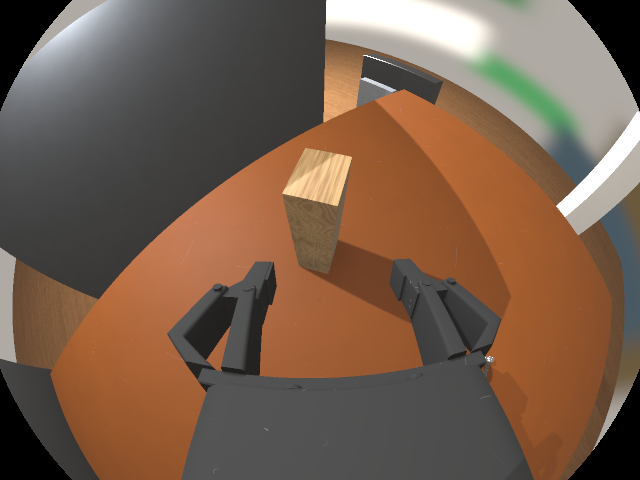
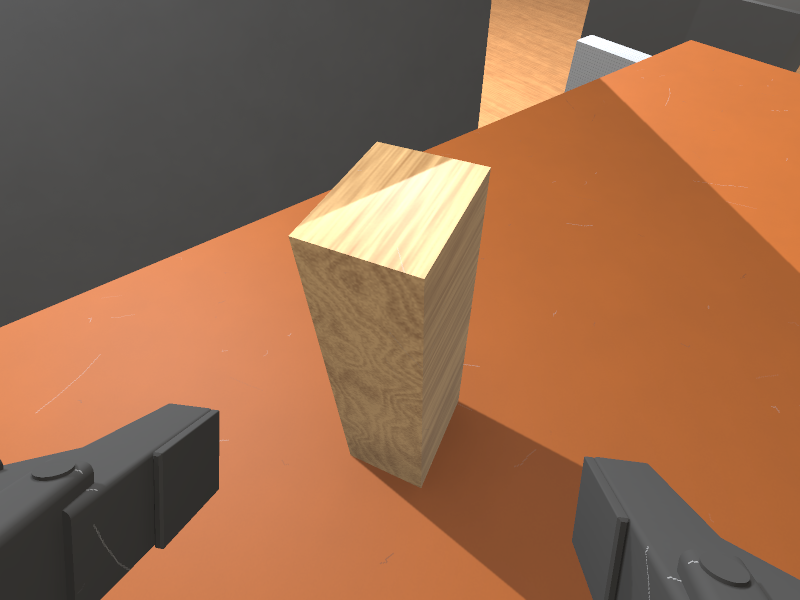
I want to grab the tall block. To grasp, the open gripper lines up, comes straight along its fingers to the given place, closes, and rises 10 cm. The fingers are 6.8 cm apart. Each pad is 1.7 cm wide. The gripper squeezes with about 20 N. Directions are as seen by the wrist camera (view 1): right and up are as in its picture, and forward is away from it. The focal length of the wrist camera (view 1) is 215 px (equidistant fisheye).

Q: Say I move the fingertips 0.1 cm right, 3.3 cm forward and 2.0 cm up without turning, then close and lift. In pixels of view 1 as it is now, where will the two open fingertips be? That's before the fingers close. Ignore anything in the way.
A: [285, 239] and [378, 238]

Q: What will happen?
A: It slips out as the fingers close.

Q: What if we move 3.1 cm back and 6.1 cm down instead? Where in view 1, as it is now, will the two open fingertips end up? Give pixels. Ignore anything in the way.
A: [270, 394] and [398, 388]

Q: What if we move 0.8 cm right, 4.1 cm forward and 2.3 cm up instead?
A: [296, 235] and [383, 234]

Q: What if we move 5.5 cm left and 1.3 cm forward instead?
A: [204, 268] and [300, 269]

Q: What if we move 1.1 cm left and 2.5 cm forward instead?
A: [267, 268] and [364, 266]

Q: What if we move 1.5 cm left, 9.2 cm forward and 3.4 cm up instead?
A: [279, 226] and [346, 225]

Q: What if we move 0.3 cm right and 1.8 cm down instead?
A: [281, 304] and [394, 300]

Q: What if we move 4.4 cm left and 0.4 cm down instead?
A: [209, 278] and [317, 279]

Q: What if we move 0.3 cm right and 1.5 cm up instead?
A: [280, 248] and [396, 246]
